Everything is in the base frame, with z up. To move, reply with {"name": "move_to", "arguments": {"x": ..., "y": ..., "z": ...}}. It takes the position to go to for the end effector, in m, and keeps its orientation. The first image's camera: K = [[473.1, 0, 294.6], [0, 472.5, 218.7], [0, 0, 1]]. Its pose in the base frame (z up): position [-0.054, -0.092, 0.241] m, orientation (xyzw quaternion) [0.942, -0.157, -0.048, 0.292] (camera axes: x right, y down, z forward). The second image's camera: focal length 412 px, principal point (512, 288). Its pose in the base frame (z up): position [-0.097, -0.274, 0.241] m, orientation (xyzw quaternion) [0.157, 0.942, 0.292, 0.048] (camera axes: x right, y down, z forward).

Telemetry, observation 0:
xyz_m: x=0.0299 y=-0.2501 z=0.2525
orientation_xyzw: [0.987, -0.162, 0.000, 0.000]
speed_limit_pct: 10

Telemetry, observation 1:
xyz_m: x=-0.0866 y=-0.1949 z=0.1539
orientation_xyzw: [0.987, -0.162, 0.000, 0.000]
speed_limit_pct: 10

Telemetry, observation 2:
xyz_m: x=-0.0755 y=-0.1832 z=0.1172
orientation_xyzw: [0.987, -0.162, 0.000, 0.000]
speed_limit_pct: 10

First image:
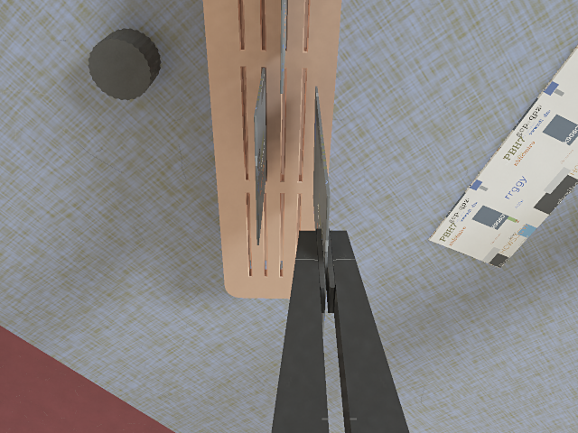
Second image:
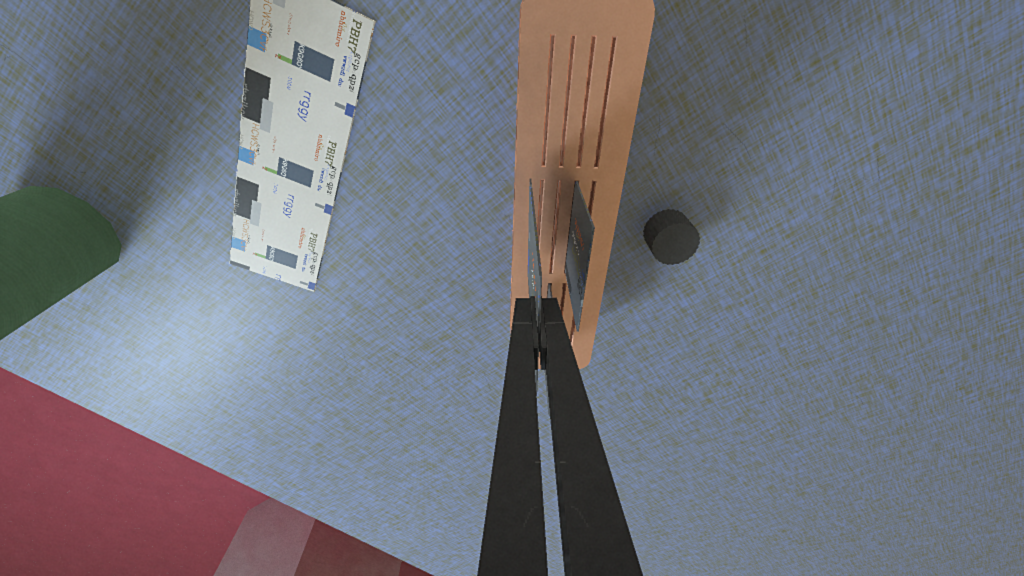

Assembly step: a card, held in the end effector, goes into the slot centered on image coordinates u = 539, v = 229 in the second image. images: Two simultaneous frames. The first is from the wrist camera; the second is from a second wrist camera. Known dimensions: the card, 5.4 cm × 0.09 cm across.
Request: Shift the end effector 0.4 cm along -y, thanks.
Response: {"name": "move_to", "arguments": {"x": -0.0755, "y": -0.1872, "z": 0.1172}}
